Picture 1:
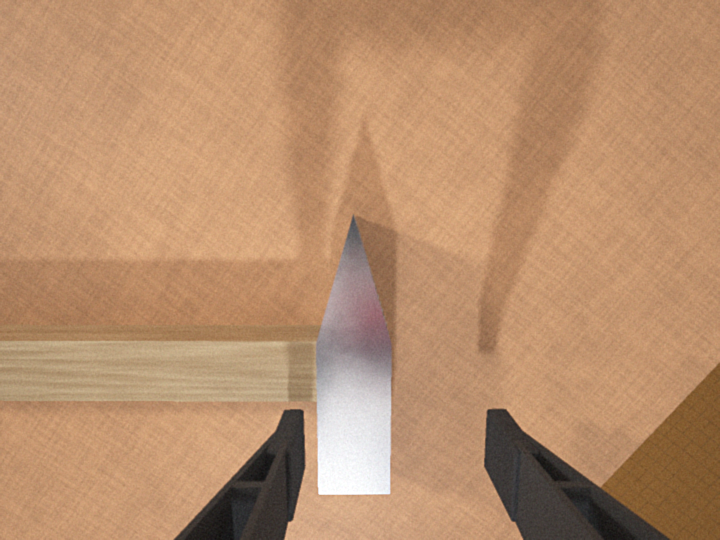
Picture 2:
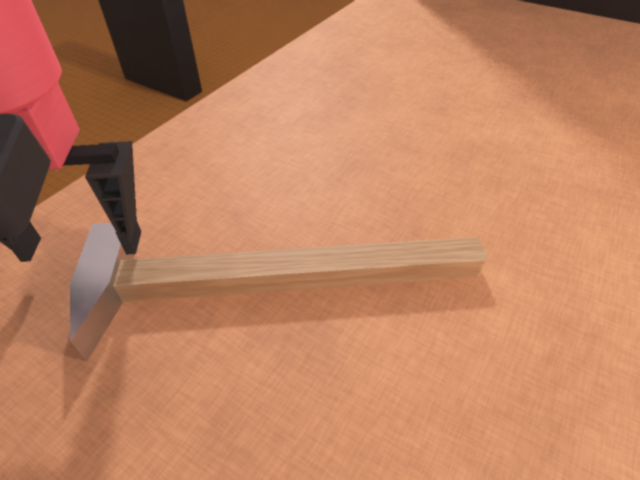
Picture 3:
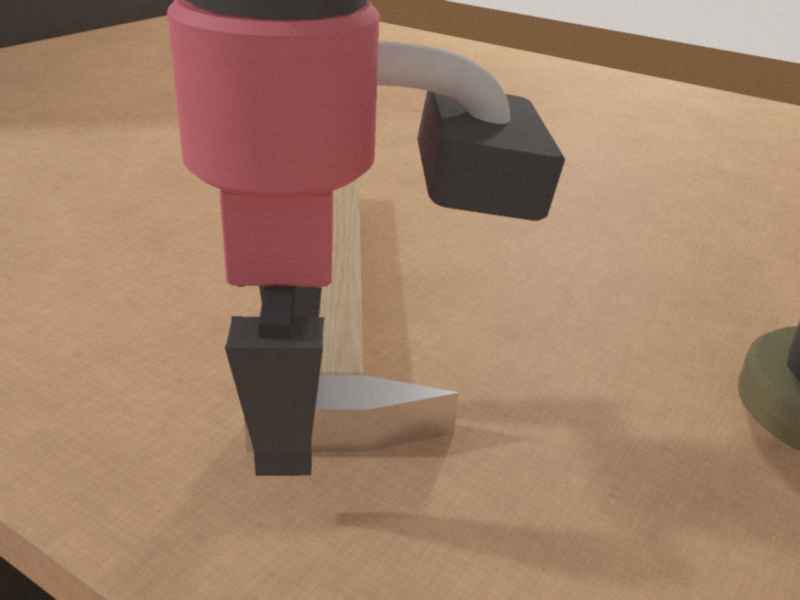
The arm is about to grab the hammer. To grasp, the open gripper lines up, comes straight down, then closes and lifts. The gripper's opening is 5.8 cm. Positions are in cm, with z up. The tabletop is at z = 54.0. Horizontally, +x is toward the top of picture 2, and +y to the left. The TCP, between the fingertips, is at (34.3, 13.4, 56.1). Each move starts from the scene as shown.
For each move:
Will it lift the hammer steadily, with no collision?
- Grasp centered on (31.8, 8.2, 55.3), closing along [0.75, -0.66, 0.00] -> No.
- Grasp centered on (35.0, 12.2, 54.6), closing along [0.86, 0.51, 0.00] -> No.
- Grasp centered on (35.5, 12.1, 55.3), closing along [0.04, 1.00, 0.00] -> Yes.
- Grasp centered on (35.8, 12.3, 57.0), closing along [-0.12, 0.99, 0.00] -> No.
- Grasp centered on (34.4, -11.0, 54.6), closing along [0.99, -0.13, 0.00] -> No.
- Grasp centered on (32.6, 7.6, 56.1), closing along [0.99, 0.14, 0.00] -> No.
